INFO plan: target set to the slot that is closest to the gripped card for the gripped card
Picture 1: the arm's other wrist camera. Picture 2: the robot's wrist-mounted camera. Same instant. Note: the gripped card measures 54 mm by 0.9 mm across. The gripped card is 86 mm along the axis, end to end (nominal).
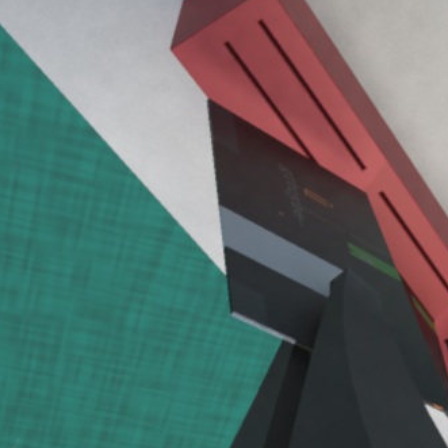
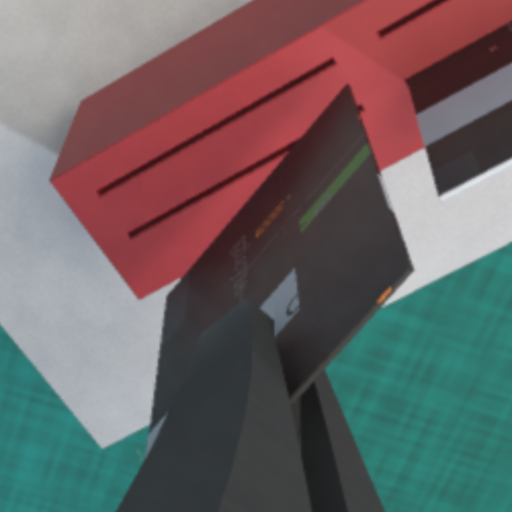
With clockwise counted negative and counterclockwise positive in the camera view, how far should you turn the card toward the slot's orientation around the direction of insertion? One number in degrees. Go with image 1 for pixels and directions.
-20°

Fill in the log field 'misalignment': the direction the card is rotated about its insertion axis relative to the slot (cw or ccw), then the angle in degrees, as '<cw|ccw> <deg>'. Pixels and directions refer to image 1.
ccw 20

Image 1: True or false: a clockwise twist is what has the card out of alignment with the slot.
False

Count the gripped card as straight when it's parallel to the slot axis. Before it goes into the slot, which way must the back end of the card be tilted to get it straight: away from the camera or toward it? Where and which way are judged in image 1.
The back end must be tilted 2° toward the camera.

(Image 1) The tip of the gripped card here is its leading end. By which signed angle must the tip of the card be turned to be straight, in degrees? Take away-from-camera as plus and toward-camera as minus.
+2°

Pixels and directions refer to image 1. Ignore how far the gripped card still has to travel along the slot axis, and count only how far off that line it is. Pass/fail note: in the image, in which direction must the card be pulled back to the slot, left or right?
Left

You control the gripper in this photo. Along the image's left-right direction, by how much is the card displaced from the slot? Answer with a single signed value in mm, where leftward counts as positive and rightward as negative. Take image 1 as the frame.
-1.8 mm

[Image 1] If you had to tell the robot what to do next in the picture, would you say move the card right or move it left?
I'd say move it left.

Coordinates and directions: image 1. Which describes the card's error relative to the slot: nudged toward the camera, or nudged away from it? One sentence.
It's nudged away from the camera.

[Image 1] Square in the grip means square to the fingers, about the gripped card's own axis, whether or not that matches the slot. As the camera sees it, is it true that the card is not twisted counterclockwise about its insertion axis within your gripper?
No

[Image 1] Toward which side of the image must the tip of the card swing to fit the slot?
Right

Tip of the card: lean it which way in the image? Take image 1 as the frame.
Right

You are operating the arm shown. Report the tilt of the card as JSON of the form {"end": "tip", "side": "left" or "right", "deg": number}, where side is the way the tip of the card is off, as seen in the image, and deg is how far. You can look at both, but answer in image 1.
{"end": "tip", "side": "left", "deg": 6}
